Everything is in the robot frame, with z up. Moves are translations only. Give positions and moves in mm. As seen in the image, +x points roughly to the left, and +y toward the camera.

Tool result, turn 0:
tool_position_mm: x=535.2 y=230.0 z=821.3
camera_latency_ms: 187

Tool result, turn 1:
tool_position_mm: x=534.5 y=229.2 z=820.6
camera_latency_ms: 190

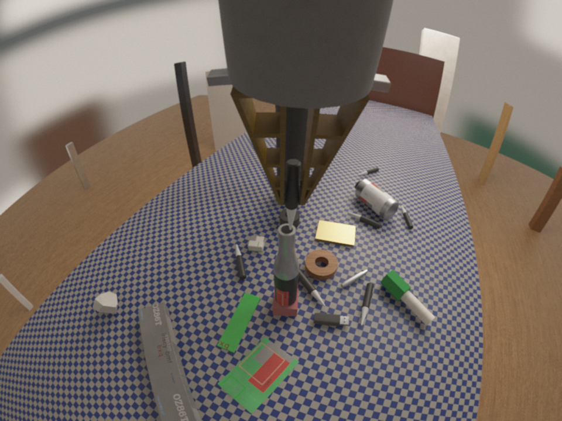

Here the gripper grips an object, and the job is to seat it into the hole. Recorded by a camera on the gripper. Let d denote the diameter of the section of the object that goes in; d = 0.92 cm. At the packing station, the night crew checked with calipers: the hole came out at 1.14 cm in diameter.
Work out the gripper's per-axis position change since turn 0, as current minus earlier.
x=-0.7 y=-0.8 z=-0.7
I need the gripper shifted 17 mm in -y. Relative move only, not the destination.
x=0.0 y=-17.0 z=0.0
